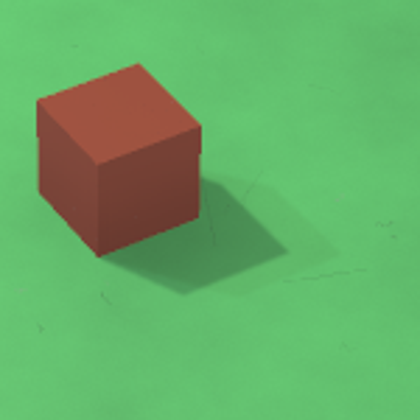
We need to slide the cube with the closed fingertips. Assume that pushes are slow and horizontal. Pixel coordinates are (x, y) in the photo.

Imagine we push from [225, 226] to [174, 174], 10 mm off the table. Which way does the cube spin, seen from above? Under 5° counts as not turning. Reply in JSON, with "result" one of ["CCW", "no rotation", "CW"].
{"result": "CCW"}
